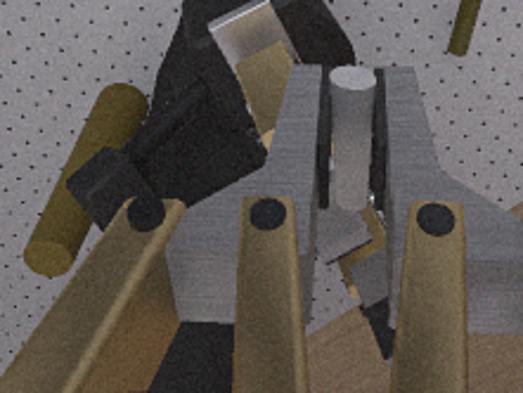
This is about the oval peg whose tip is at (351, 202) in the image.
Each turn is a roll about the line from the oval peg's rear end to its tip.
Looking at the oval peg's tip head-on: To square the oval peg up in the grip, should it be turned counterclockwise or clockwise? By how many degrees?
Clockwise, 7°

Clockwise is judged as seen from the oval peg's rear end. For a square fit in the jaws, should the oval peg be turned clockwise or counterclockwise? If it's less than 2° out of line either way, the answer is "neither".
Counterclockwise

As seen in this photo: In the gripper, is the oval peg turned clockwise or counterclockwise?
Clockwise
